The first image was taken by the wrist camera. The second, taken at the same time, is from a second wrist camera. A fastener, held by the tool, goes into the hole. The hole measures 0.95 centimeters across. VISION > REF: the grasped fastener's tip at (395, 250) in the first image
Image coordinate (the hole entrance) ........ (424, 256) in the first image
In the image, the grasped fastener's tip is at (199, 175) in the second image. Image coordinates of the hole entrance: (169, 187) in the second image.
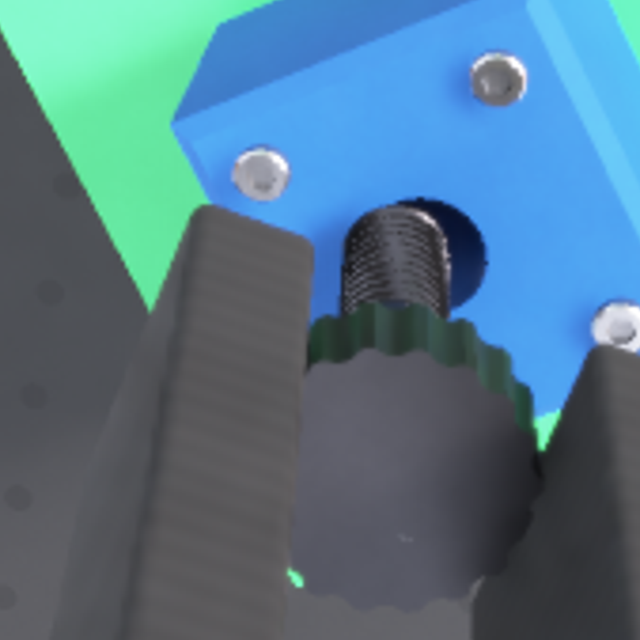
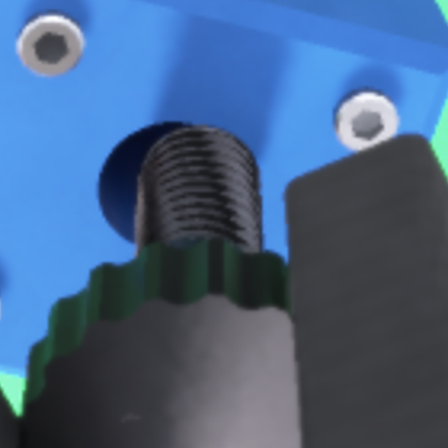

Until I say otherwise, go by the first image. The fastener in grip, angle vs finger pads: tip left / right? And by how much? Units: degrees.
0°
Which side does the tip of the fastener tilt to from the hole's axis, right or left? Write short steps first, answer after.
Tip at (395, 250)
20 mm back along its center line: (391, 405)
If it were straight, that would be at (359, 393)
The difference has a component of 34.2 px right
At about 15.16 px/mm, that's 34.2 / 15.16 = 2.3 mm
Its rear end leans asin(2.3 / 20) = 7° that way, so its tip points left
Final answer: left
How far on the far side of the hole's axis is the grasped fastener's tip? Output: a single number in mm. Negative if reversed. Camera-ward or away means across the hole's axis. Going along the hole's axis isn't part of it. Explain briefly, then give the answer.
The first image: tip at (395, 250), hole at (424, 256)
The second image: tip at (199, 175), hole at (169, 187)
Let g be the gap along the axis, d the offset away from the first image's camera, and s the offset to the right in the first image
s ≈ -2.2 mm
In the first image it looks 0.0 mm out along the axis: 0.47 g + 0.88 d + 0.01 s = 0.0
In the second image it looks -0.4 mm out along the axis: 0.47 g - 0.8 d + 0.38 s = -0.4
Solving: g = 0.5 mm, d = -0.2 mm
Final answer: -0.2
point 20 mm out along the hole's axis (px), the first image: (391, 400)
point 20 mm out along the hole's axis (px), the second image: (201, 353)
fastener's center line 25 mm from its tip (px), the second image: (199, 411)
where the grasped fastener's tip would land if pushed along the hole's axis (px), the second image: (198, 171)
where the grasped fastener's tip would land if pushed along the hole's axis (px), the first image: (396, 246)
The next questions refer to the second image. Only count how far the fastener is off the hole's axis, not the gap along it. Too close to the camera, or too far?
Too close.
